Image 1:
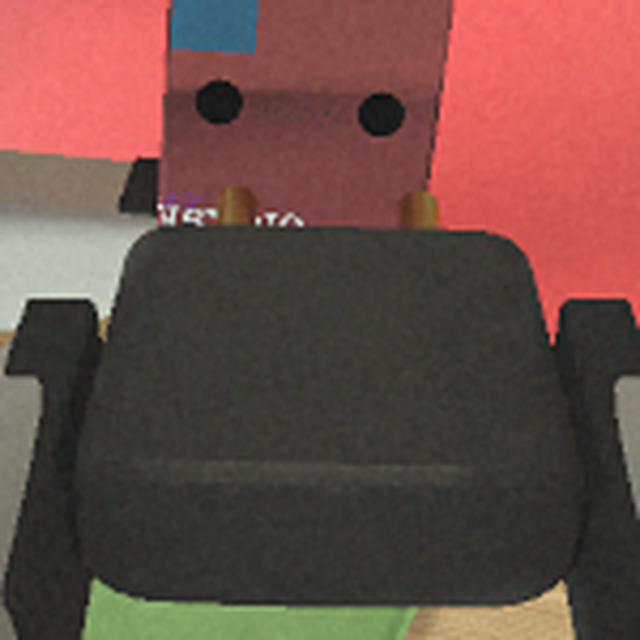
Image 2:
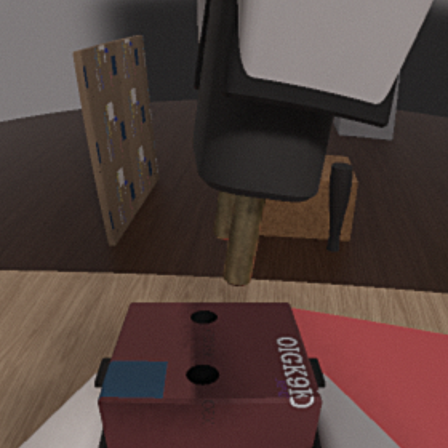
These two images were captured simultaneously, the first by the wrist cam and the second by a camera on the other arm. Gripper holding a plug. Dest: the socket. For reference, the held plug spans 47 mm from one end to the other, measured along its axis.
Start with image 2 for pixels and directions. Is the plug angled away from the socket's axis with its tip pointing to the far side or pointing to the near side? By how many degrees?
Far side, 1.5°
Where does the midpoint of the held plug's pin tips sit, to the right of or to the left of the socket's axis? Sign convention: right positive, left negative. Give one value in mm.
4.5
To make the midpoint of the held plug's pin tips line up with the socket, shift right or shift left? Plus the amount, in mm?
Left, 4.5 mm
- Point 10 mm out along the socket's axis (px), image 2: (202, 294)
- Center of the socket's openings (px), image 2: (203, 342)
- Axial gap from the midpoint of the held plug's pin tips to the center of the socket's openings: 15.8 mm
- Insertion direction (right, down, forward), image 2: [0.00, 0.86, 0.51]
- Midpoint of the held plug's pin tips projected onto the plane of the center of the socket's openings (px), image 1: (322, 146)
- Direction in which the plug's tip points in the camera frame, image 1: [-0.01, -0.53, 0.84]
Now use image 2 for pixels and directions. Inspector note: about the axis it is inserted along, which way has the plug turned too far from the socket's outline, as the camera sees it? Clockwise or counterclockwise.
counterclockwise
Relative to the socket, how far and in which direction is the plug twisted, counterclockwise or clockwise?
It's twisted 4.0° counterclockwise.
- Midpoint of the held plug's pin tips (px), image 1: (328, 203)
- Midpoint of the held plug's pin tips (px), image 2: (229, 256)
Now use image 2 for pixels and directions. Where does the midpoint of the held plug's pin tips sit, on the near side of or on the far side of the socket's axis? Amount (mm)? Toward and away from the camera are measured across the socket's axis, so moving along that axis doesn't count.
Far side, 3.1 mm
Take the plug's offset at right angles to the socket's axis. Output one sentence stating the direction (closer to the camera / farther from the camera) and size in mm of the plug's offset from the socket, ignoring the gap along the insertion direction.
The plug is 3.1 mm farther from the camera.
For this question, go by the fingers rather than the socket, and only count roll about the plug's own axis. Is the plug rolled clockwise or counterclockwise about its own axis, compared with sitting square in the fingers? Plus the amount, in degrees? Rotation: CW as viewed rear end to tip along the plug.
Clockwise, 1.7°
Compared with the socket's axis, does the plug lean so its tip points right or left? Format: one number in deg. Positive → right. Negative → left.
-7.2
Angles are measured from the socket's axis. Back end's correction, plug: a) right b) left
b
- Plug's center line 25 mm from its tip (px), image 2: (252, 111)
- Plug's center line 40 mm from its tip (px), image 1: (328, 480)
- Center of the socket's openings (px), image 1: (300, 108)
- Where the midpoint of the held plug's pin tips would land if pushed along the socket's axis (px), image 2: (227, 333)
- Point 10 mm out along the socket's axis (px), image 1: (302, 140)
